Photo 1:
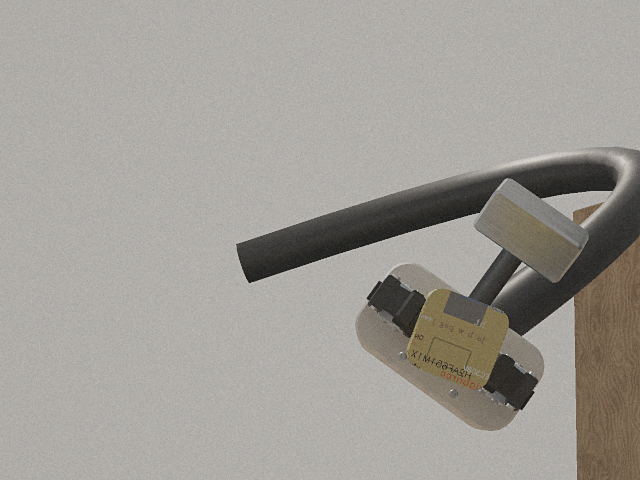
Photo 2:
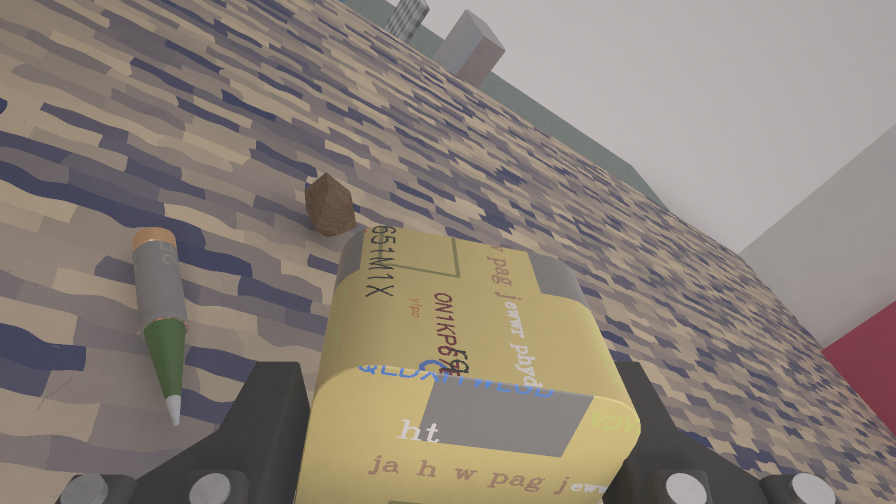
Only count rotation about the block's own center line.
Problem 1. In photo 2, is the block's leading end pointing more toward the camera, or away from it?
Away
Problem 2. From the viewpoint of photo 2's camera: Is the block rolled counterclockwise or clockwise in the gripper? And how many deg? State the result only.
Clockwise, 14°
